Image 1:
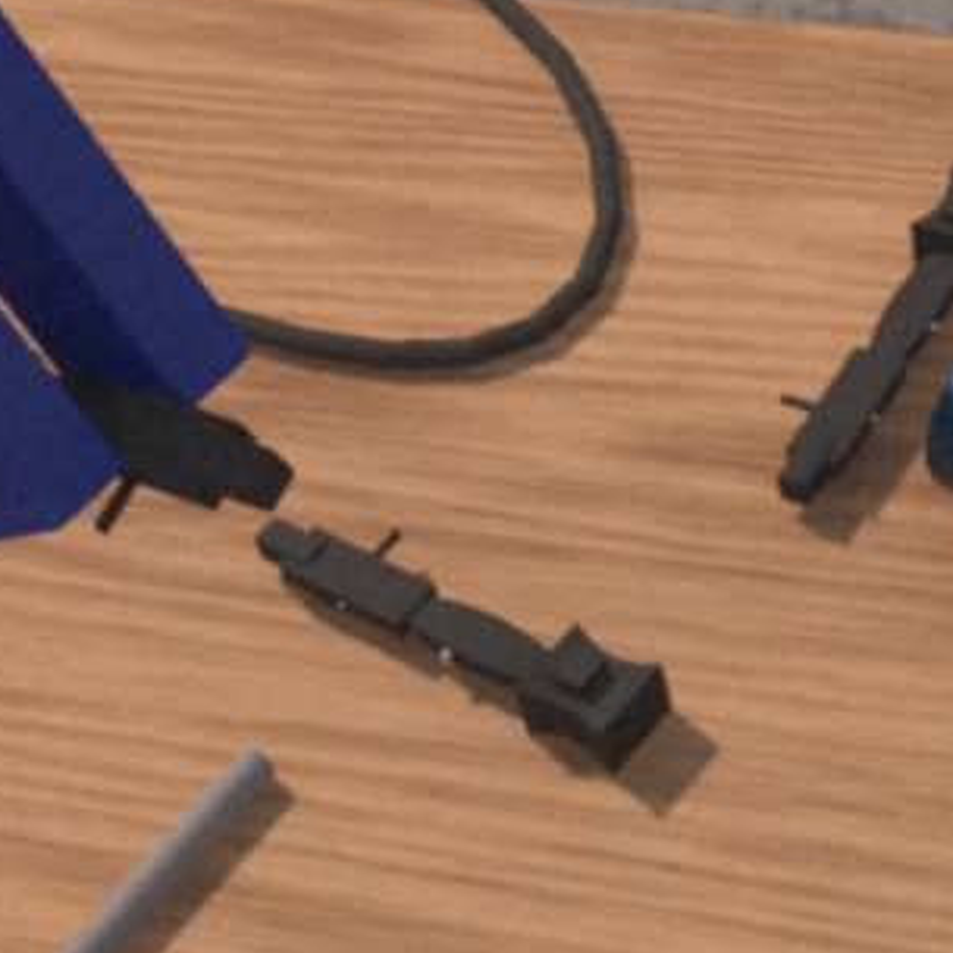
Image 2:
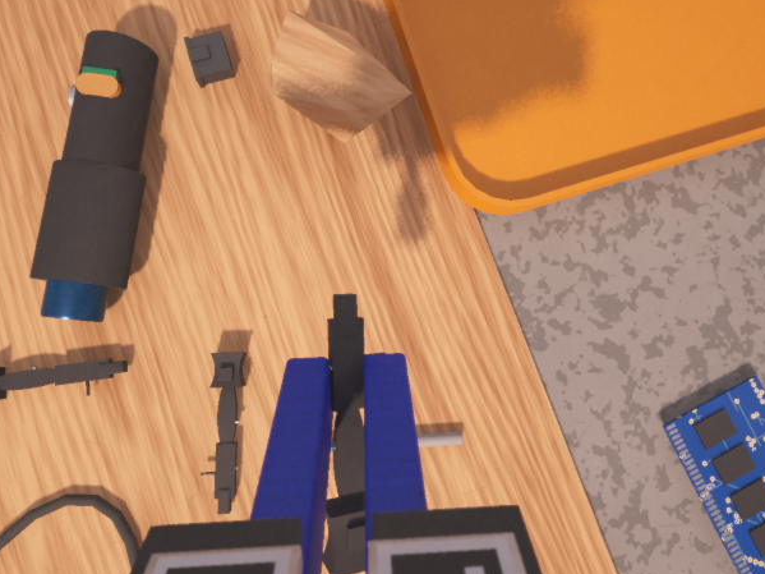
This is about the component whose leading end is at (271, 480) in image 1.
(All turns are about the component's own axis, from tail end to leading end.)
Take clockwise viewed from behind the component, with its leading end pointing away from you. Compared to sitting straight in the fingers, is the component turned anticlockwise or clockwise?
Clockwise
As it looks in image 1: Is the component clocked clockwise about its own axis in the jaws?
No
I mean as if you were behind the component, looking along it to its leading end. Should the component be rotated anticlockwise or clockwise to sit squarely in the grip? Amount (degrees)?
Anticlockwise, 20.9°
